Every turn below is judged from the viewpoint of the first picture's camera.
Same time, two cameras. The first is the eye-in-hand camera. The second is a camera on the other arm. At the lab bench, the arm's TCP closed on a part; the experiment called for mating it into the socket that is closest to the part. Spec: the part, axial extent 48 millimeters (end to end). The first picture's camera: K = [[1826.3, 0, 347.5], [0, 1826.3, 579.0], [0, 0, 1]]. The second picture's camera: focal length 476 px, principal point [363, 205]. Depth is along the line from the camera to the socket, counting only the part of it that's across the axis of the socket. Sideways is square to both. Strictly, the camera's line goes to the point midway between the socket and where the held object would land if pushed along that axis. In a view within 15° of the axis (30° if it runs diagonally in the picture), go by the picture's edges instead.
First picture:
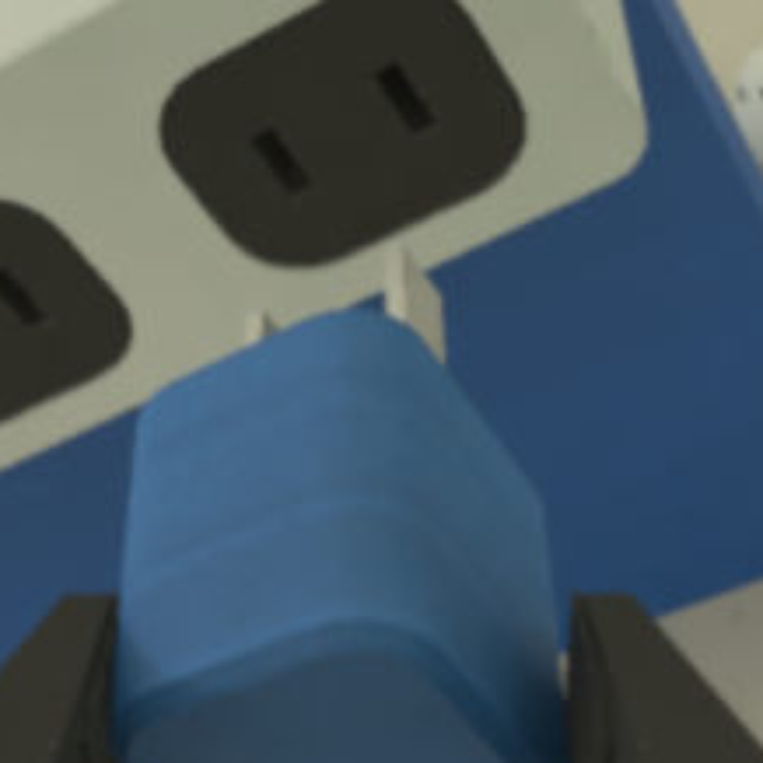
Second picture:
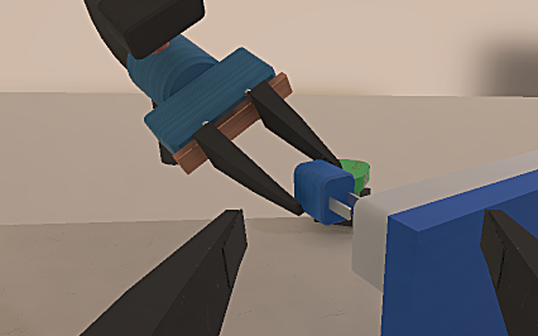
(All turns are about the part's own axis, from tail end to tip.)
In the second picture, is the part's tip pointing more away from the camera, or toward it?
toward

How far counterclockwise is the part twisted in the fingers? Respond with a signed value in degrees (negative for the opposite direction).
31
